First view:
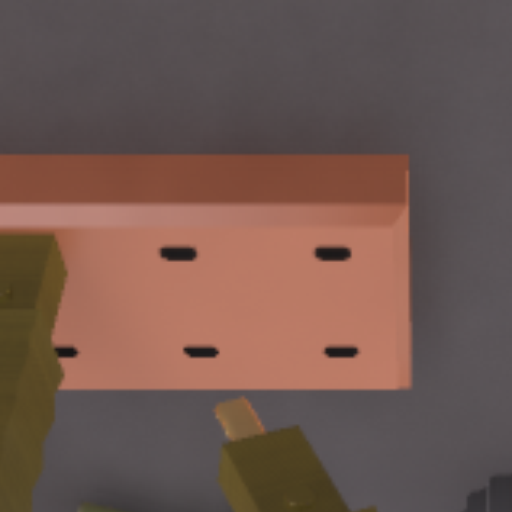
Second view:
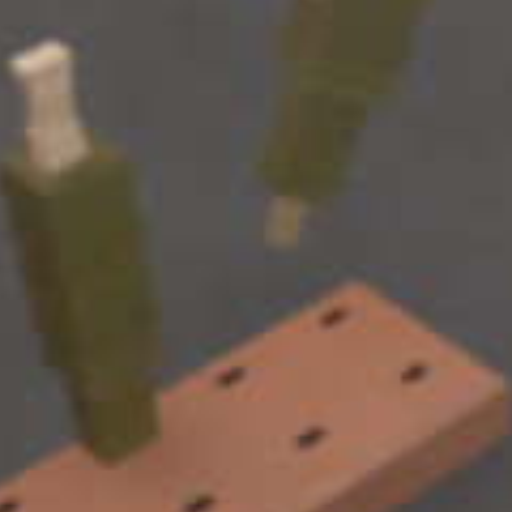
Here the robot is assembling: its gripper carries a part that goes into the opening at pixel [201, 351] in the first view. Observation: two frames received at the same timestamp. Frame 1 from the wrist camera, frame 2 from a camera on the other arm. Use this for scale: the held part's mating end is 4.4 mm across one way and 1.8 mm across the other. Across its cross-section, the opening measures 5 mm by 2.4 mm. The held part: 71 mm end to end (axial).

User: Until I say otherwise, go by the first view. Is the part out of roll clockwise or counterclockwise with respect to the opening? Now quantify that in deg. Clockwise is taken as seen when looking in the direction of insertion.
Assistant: Can't tell exactly from this view: probably between 44 degrees clockwise and 8 degrees clockwise. I'd look again from closer, or from another side.
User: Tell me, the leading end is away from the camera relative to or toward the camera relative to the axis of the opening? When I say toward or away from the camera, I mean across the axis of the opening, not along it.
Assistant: toward
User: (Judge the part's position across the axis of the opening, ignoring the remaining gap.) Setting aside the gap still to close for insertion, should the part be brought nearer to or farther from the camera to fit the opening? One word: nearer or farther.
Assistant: farther
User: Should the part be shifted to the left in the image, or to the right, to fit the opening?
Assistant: It should be shifted to the left.
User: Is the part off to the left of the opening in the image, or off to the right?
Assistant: It's off to the right.
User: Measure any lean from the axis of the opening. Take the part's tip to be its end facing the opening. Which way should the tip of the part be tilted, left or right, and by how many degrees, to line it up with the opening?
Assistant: Right, 28 degrees
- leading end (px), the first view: [230, 405]
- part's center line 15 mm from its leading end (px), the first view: [281, 494]
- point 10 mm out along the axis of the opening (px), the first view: [193, 405]
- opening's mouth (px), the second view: [310, 437]
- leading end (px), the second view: [277, 243]
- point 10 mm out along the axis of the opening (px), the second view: [304, 384]
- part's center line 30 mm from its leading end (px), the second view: [344, 42]
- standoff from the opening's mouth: 22.4 mm
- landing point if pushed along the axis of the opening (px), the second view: [291, 363]
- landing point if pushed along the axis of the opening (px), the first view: [246, 276]
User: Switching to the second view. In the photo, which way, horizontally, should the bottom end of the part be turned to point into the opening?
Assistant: Right
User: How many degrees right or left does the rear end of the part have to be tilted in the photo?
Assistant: 24° left.
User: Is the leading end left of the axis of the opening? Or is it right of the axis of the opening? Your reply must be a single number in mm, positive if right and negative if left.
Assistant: -1.5
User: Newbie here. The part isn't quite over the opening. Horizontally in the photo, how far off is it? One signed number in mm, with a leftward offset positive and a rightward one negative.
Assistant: +1.5 mm
